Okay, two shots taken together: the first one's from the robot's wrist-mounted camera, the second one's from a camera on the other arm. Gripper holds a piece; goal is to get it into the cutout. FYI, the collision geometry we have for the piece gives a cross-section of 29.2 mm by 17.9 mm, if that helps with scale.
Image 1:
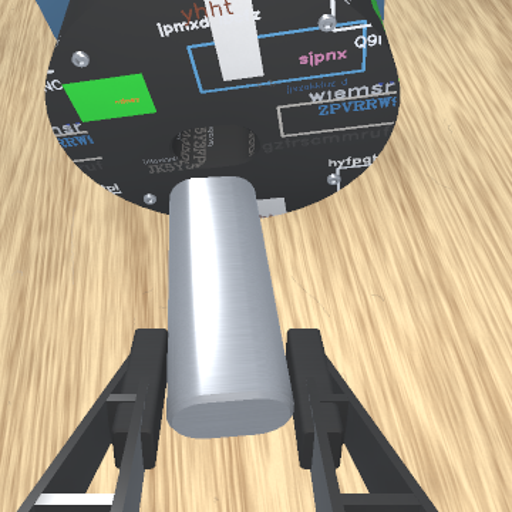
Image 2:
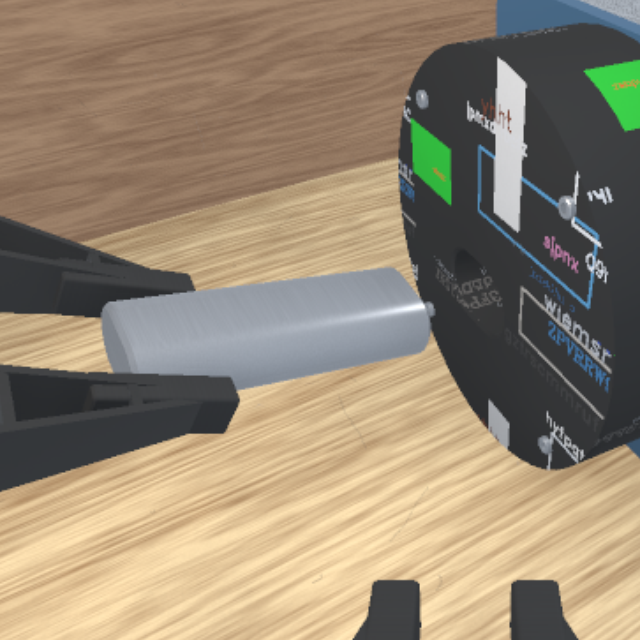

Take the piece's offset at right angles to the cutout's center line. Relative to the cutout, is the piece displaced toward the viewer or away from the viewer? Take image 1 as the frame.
Toward the viewer
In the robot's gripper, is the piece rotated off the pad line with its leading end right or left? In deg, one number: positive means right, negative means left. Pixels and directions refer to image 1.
-4.4
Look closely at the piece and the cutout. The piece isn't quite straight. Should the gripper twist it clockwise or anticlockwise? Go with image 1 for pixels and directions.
anticlockwise
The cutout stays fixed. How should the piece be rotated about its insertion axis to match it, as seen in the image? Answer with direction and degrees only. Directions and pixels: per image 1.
counterclockwise 10.2 degrees
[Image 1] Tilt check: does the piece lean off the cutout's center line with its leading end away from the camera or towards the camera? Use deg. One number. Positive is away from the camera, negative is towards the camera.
13.9
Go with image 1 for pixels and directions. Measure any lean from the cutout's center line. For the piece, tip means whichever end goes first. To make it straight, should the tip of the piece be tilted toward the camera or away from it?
The tip should be tilted 13.9° toward the camera.
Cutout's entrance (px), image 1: [214, 147]
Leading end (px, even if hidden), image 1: [212, 195]
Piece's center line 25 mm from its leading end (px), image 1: [217, 248]
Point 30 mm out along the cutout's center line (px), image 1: [213, 215]
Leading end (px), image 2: [406, 309]
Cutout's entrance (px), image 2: [476, 292]
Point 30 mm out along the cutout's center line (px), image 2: [383, 320]
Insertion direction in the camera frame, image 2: [0.88, -0.29, 0.36]
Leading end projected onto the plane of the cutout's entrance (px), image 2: [476, 288]
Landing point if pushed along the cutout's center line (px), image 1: [213, 145]
